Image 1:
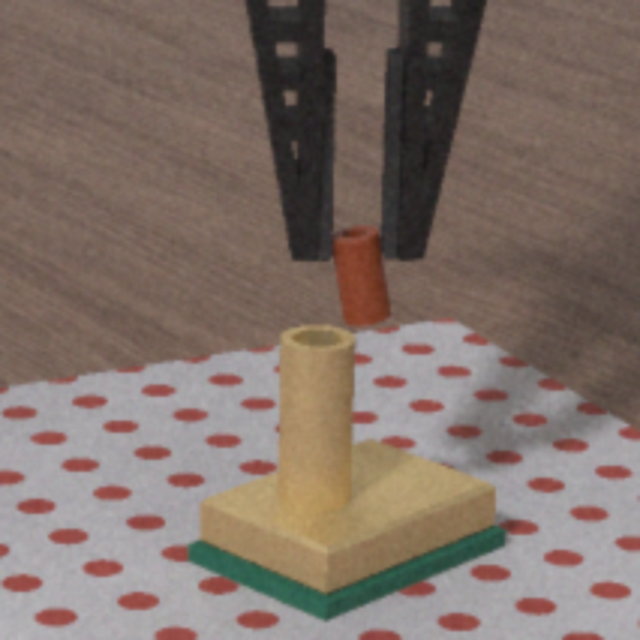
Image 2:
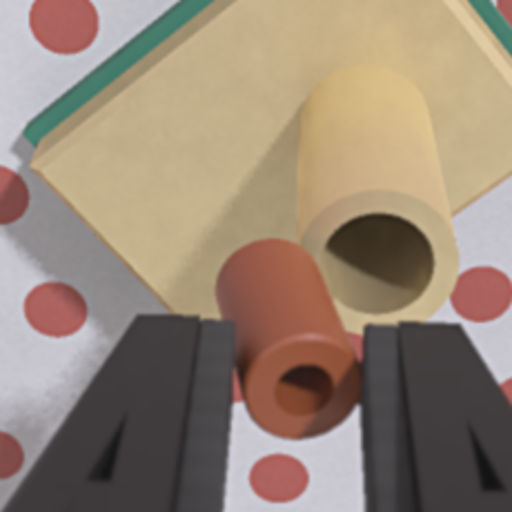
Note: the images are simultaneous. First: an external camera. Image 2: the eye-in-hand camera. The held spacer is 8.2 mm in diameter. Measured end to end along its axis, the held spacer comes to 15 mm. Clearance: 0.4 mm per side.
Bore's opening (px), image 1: (317, 338)
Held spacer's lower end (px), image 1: (367, 317)
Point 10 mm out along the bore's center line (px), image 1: (319, 281)
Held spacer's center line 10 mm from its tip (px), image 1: (358, 261)
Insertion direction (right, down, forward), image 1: [-0.02, 0.88, 0.47]
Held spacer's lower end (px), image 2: (268, 287)
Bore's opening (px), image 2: (377, 264)
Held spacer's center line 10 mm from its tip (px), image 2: (291, 353)
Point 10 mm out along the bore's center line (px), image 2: (383, 328)
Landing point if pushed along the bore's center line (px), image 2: (269, 266)
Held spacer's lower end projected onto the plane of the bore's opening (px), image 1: (367, 336)
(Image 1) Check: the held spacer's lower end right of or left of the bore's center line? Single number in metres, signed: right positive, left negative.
0.0083
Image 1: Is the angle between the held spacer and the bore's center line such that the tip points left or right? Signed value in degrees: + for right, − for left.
11
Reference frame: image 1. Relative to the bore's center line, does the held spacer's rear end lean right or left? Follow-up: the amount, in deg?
Left, 11°
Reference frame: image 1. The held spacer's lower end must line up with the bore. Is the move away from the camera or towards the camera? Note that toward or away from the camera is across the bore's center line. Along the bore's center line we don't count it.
Towards
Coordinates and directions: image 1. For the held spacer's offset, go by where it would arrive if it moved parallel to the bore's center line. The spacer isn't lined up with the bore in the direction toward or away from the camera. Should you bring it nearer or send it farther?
Nearer
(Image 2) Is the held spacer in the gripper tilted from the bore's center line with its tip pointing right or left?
Left
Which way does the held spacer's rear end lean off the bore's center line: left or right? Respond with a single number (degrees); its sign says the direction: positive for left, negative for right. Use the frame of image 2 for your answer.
-11
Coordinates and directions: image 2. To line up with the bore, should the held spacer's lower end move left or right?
Right
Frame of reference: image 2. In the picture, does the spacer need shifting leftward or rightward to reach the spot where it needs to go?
It needs shifting rightward.
